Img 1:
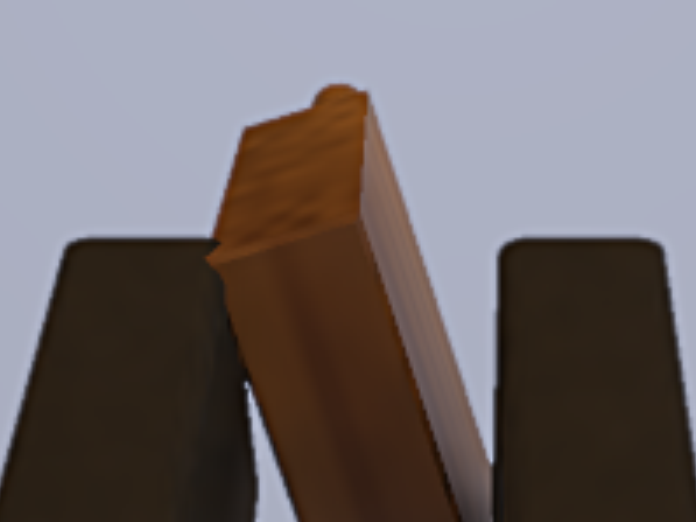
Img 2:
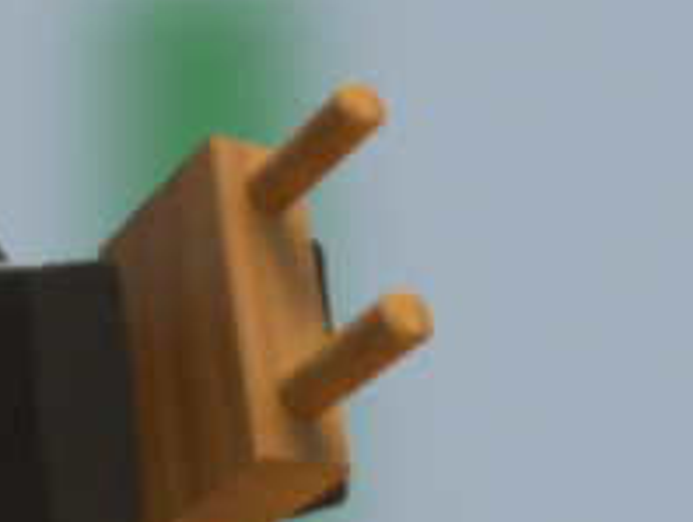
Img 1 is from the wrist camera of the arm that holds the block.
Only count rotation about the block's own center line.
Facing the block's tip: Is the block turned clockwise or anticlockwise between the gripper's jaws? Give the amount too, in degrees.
clockwise, 17°

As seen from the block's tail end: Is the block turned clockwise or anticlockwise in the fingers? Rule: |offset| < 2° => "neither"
anticlockwise

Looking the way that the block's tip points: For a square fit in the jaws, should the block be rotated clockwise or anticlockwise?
clockwise

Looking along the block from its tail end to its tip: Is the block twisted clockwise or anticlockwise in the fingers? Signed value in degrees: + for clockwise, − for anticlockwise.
-17

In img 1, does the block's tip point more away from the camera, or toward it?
away

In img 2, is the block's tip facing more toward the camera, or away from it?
toward
